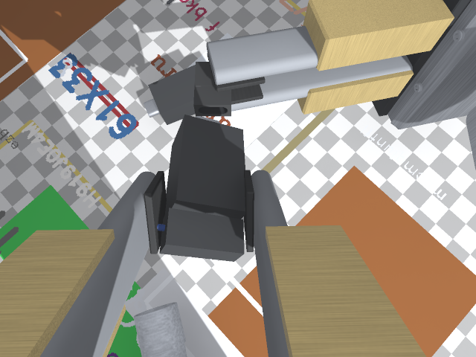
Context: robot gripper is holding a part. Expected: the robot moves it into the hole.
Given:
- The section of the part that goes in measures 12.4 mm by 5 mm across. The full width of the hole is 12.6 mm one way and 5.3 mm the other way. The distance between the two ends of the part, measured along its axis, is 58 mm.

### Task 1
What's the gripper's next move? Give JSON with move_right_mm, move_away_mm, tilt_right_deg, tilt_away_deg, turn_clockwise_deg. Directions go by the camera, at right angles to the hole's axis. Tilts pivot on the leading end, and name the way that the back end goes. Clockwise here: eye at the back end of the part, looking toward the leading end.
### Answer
{"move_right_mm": 2.4, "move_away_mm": 1.2, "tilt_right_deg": 0, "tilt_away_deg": 8, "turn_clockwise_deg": -22}

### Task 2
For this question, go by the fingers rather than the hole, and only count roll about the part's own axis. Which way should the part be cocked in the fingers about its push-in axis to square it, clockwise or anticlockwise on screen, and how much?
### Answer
anticlockwise, 22°

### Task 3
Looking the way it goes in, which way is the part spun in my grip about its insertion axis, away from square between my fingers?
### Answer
Clockwise

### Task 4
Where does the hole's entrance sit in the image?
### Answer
(212, 110)

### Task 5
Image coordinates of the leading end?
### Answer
(207, 121)

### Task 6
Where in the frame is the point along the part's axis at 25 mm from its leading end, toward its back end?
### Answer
(205, 171)

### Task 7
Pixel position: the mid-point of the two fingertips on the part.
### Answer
(205, 197)

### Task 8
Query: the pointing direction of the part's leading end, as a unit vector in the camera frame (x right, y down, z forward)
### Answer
[-0.02, -0.85, 0.52]

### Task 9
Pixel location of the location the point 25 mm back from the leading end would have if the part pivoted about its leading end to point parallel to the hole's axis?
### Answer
(205, 175)

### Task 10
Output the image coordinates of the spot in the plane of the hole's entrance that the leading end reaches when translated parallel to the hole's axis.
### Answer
(207, 109)

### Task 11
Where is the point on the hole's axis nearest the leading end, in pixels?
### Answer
(212, 123)
